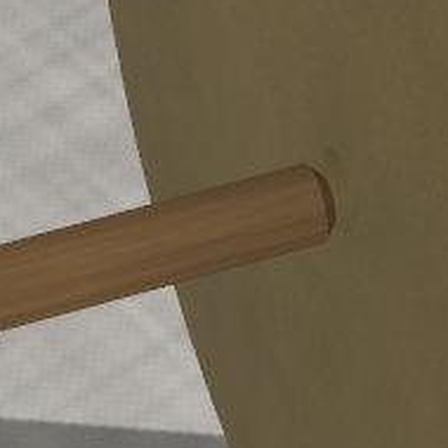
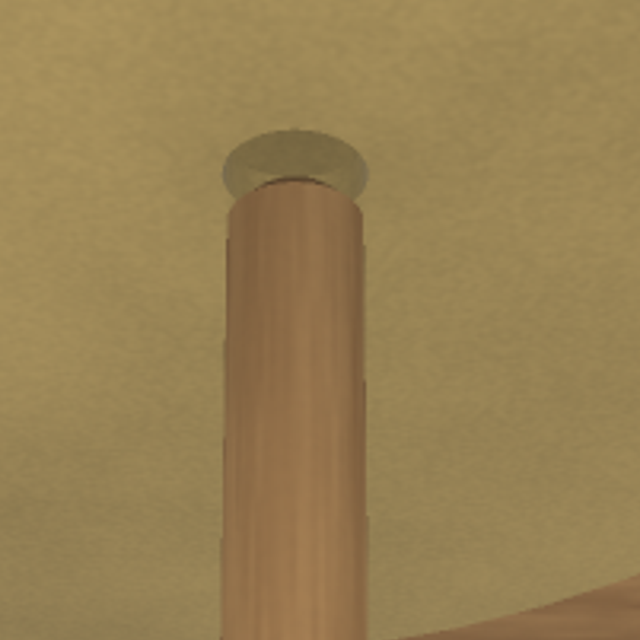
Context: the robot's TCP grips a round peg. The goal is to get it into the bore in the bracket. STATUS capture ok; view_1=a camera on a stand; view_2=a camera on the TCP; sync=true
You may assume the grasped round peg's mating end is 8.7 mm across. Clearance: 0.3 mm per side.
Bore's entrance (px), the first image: (339, 190)
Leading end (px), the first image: (325, 200)
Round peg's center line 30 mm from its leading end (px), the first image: (53, 273)
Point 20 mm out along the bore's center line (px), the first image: (158, 236)
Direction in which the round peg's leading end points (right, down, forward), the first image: [0.95, -0.27, 0.14]
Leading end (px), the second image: (295, 203)
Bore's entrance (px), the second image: (294, 175)
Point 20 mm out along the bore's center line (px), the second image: (294, 452)
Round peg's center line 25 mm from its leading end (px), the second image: (294, 559)
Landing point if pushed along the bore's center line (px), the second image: (295, 184)
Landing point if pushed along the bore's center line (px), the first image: (338, 196)

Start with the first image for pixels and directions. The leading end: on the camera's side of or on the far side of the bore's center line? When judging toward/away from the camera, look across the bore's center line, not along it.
Far side

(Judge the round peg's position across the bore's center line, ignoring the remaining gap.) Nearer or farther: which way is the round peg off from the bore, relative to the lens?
Farther

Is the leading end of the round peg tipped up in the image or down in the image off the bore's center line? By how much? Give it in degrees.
Up, 1°

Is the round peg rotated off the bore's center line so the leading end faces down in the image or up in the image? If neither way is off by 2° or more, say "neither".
neither

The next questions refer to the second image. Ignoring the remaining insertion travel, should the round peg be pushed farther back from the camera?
No.

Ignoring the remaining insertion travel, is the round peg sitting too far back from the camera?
Yes.
